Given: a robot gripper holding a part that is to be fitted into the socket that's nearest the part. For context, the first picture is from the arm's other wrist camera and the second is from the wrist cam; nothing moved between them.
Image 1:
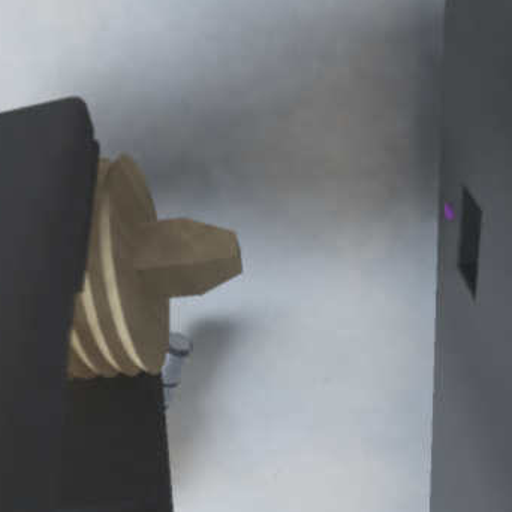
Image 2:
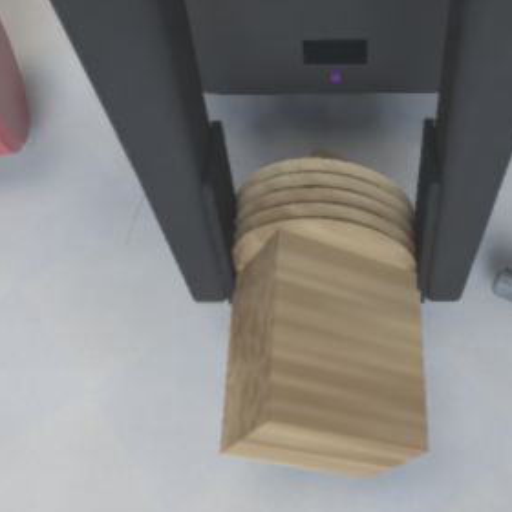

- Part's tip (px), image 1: x=239, y=252
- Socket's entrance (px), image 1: x=467, y=240
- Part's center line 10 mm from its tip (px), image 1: x=164, y=261
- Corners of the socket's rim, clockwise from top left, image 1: x=460, y=180, x=481, y=211, x=474, y=299, x=456, y=265
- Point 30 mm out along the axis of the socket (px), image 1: x=219, y=266
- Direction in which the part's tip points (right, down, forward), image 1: [0.96, -0.13, -0.23]
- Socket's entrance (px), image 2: x=335, y=53
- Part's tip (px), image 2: x=327, y=158
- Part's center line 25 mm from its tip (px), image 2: x=325, y=268
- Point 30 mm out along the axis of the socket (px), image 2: x=334, y=167
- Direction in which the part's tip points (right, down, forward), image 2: [0.00, -0.89, 0.46]
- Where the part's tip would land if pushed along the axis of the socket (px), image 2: x=328, y=56
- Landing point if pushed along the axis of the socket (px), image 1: x=466, y=227
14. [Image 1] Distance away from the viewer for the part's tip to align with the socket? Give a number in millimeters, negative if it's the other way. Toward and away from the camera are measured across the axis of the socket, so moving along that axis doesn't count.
0.2
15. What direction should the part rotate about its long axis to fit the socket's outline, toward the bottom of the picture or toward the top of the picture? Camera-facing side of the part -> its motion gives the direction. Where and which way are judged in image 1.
Up
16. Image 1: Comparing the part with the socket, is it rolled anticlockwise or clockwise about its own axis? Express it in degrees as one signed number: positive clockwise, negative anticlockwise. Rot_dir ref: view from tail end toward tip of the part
31
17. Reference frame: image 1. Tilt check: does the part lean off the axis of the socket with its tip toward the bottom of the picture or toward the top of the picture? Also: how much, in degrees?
0°
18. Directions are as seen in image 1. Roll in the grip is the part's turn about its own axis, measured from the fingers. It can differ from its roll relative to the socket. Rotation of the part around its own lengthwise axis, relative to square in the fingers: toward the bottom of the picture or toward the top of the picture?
Down
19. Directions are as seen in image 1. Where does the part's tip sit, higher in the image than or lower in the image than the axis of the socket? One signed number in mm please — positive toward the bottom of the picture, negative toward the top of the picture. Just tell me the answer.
-1.6
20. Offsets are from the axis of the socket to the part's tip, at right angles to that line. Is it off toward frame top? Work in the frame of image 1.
Yes
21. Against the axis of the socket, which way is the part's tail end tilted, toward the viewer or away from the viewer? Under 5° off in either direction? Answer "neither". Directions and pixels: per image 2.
neither
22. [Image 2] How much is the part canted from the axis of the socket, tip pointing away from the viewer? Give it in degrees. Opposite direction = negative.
0
